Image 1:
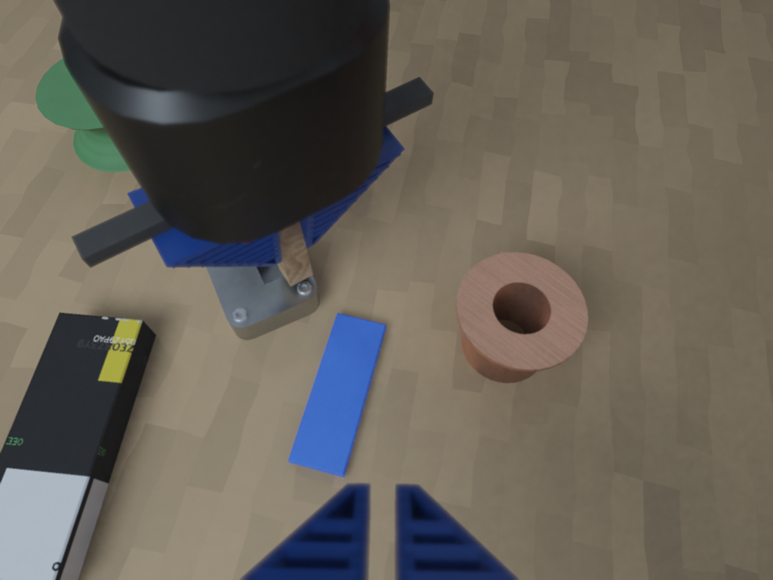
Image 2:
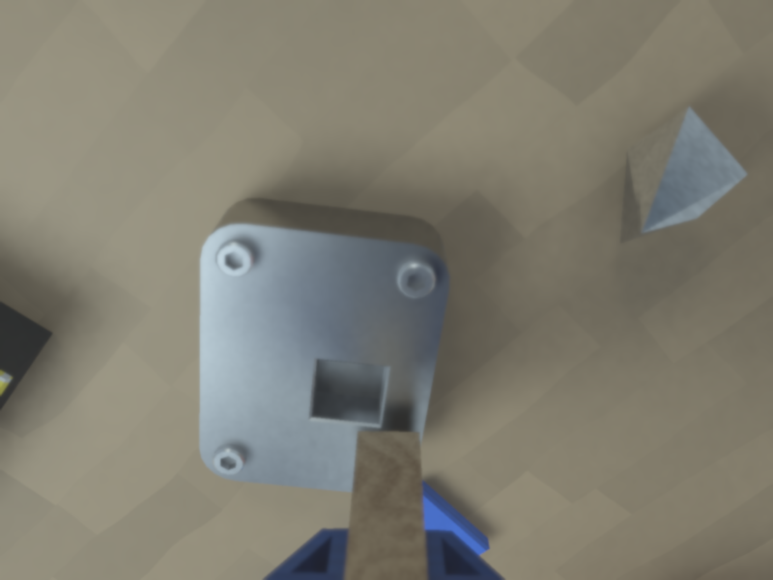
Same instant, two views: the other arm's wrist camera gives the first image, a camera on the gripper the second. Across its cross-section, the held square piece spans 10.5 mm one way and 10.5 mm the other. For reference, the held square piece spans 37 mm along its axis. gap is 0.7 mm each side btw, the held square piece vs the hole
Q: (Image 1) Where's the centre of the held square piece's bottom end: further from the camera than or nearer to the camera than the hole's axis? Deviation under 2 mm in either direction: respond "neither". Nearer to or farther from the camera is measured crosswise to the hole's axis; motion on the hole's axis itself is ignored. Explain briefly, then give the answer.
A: Image 1: leading end at (296, 271), hole at (272, 267)
Image 2: leading end at (388, 457), hole at (348, 394)
Let g be the gap along the axis, d the offset away from image 1's camera, and s the offset to the right in image 1
s ≈ 9.0 mm
In image 1 it looks -4.8 mm out along the axis: 0.54 g + 0.84 d - 0.03 s = -4.8
In image 2 it looks 10.1 mm out along the axis: 0.57 g - 0.82 d + 0.11 s = 10.1
Solving: g = 4.3 mm, d = -8.1 mm
So: nearer
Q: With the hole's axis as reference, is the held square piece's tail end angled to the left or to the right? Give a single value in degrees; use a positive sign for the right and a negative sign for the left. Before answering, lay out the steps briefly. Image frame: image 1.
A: Leading end at (296, 271)
20 mm back along its center line: (287, 244)
If it were straight, that would be at (288, 245)
The difference has a component of 0.9 px to the left
At about 2.63 px/mm, that's 0.9 / 2.63 = 0.3 mm
Its tail end leans asin(0.3 / 20) = 1° that way, so its leading end points to the right
So: -1
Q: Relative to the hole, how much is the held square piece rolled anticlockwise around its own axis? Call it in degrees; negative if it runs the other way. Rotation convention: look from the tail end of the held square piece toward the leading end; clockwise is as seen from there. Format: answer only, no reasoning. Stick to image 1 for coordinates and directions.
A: 6
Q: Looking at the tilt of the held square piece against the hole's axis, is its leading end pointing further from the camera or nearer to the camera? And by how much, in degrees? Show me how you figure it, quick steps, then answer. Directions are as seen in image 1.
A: If it were straight, the held square piece would be seen about 31° from end-on
It's seen about 33° from end-on
Its tail end leans 33 - 31 = 2° further from the camera, so its leading end points nearer to the camera
So: nearer, 2°
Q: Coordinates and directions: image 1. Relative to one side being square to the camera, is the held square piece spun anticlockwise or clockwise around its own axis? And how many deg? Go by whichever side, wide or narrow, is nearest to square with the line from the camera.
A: anticlockwise, 14°
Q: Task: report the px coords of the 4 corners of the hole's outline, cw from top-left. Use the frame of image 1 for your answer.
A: (254, 261), (280, 251), (290, 272), (263, 283)
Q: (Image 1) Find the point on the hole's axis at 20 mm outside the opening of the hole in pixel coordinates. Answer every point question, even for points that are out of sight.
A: (263, 241)
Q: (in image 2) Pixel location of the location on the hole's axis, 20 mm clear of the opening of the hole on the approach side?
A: (341, 473)
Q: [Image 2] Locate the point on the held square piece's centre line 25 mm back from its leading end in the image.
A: (386, 570)
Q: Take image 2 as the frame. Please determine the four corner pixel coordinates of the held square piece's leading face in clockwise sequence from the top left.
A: (357, 431), (419, 432), (417, 482), (357, 481)
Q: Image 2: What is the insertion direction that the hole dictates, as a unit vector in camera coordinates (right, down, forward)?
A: [0.00, -0.43, 0.90]
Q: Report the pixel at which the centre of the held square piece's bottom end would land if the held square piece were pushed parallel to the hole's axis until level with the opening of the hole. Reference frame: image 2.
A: (388, 441)
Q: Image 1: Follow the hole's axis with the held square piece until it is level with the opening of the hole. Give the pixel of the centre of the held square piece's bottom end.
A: (297, 276)
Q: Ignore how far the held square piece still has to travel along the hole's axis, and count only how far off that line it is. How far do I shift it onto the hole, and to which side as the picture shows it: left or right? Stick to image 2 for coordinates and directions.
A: 7.3 mm to the left
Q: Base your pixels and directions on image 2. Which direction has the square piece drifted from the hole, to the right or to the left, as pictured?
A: It has drifted to the right.
